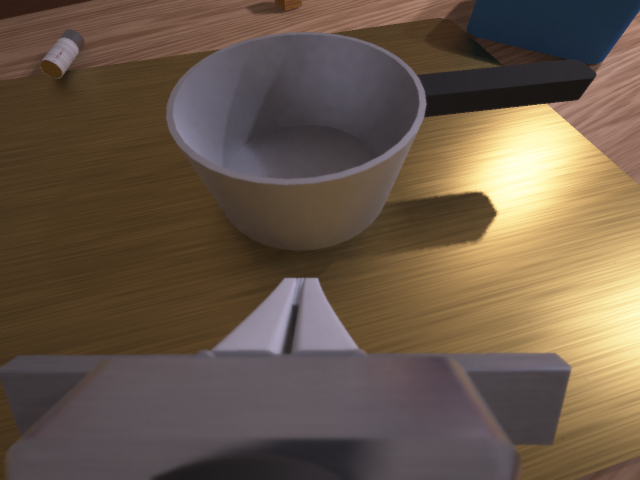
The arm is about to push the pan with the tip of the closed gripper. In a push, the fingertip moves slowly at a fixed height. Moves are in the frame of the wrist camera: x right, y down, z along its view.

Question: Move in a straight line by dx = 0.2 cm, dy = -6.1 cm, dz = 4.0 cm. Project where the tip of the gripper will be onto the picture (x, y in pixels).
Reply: (308, 170)

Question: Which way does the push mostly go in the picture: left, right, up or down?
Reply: up

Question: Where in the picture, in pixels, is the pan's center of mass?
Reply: (310, 149)

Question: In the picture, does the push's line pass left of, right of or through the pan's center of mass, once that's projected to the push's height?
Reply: Through it

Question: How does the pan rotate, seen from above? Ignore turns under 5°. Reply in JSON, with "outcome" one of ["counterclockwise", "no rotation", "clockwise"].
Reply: {"outcome": "no rotation"}
